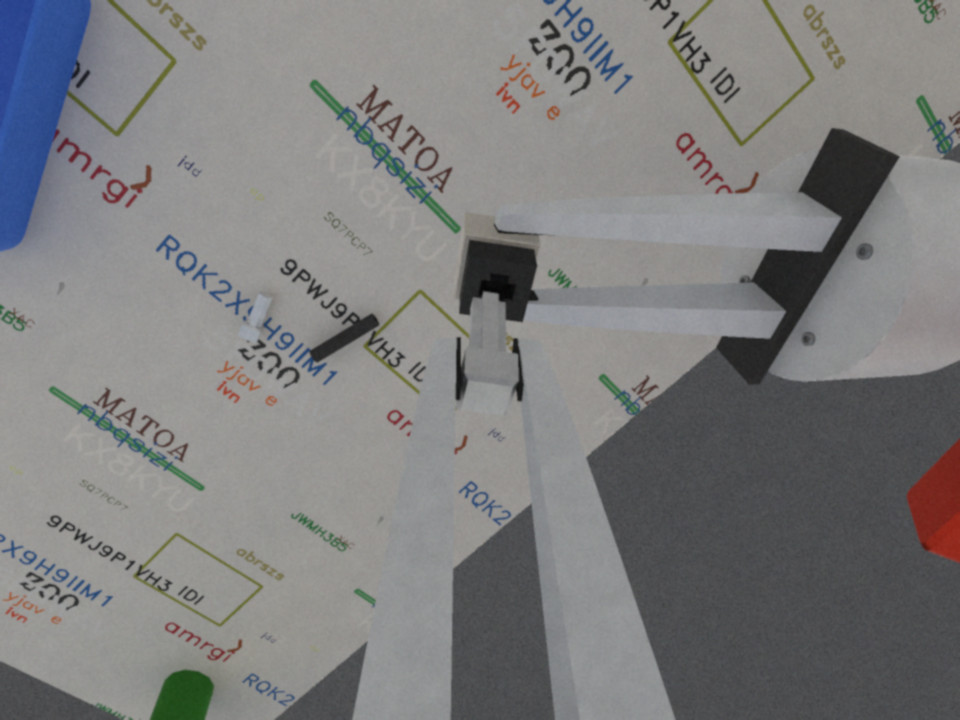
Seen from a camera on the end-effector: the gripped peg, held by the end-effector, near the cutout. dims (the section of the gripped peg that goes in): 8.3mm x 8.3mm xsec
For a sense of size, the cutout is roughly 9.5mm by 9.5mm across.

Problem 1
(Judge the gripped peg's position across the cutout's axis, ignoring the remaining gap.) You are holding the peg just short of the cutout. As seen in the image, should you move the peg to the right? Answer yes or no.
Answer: Yes
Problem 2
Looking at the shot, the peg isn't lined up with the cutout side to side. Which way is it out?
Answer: Left
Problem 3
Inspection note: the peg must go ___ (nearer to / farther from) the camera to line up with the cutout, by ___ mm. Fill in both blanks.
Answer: Farther from, 2 mm
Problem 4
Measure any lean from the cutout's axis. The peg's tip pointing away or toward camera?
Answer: toward
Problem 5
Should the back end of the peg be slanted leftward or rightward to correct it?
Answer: It should be slanted rightward.
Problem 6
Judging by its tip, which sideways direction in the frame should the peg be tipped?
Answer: Left
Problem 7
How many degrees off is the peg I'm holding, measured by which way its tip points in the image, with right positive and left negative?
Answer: 2.3°
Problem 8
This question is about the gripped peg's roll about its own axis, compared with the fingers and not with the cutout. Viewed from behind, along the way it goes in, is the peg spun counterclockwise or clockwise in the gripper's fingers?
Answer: clockwise
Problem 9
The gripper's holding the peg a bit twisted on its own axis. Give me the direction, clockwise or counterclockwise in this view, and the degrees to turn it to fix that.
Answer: Counterclockwise, 8.1°
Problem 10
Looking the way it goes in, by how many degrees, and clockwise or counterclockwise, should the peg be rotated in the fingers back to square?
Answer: It should be rotated 8.1° counterclockwise back to square.
